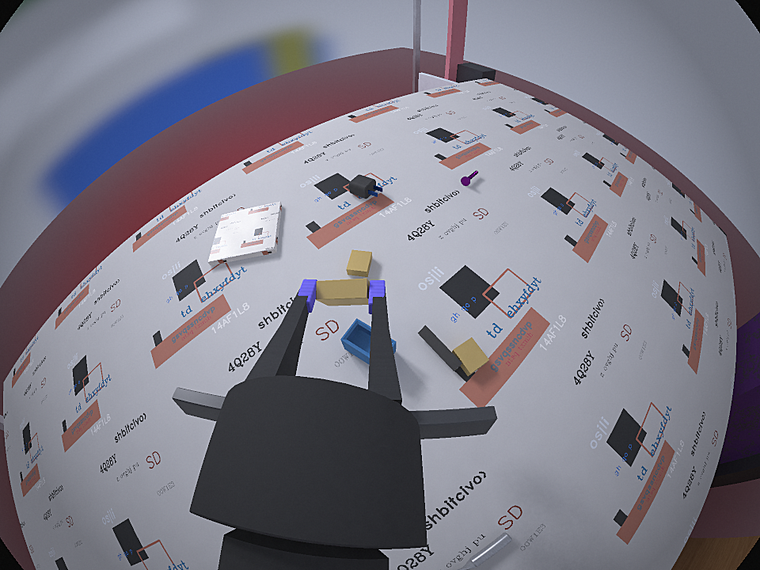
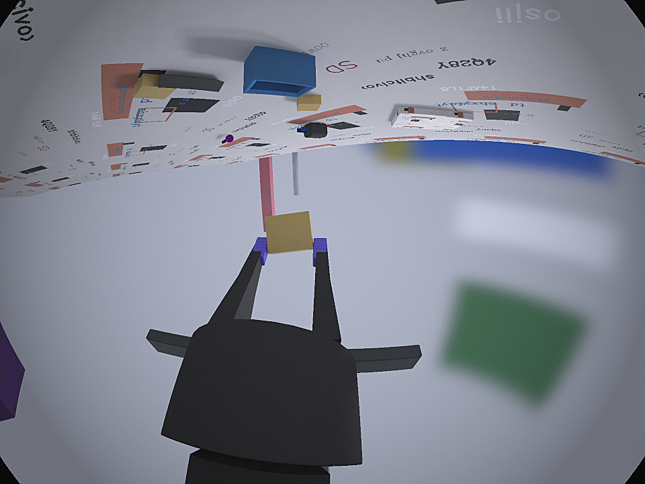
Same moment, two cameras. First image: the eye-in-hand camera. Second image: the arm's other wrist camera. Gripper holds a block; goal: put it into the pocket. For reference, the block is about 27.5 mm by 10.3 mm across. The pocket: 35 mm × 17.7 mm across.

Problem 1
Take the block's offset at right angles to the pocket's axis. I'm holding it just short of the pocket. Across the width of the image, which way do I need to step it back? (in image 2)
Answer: To the left.

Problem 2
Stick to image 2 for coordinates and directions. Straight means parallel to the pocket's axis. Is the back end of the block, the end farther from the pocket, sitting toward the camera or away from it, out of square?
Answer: Toward the camera

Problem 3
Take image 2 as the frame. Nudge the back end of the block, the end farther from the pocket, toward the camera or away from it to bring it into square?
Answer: Away from it

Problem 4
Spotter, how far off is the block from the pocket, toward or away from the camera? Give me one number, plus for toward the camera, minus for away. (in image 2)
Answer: +6.8 mm
